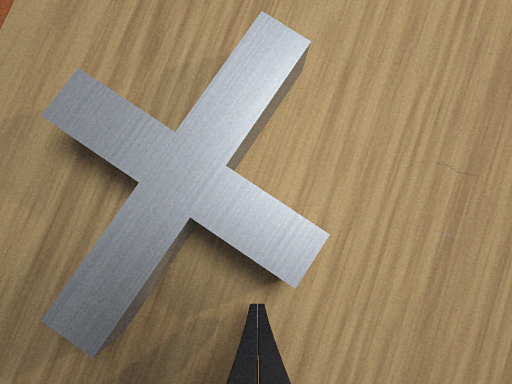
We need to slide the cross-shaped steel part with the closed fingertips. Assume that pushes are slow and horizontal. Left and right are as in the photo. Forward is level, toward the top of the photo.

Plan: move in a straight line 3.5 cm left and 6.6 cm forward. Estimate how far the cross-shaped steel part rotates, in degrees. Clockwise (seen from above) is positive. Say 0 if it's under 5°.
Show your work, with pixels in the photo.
The push goes from (257, 307) to (172, 145).
In the photo, it goes mostly up.
The center of mass is at (189, 178).
The push's line passes through the center of mass.
Pushing up, through the center of mass, slides it with almost no turn.
Answer: 0
